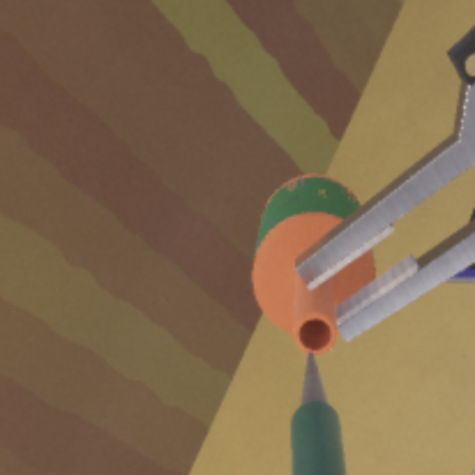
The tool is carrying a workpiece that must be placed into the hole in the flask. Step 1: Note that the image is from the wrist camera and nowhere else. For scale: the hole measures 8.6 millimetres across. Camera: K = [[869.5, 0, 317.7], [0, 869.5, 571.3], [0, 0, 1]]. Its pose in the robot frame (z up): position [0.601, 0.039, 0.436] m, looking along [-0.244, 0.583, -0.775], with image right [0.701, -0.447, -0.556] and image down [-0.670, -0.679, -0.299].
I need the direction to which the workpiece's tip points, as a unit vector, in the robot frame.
[0.15, 0.88, -0.45]
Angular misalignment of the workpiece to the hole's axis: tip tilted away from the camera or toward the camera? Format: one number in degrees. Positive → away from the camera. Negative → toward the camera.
1.9
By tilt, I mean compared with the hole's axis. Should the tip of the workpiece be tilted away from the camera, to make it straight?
No
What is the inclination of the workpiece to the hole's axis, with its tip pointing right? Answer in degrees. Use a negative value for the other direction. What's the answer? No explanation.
-1.4
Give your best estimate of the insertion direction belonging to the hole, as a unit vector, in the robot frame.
[0.19, 0.88, -0.44]
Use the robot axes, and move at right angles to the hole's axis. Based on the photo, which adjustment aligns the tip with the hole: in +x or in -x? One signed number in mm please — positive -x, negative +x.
-2.2
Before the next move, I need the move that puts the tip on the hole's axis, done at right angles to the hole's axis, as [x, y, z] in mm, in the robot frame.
[2.2, -0.1, 0.8]
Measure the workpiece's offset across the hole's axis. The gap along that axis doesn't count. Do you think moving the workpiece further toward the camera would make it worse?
No
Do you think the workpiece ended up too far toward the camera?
No
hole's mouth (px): [315, 334]
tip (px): [310, 354]
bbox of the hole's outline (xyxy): [298, 318, 331, 350]
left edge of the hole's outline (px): [298, 334]
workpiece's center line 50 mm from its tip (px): [316, 440]
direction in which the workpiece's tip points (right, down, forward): [-0.03, -0.56, 0.82]
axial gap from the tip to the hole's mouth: 8.4 mm
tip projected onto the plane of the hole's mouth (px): [310, 342]
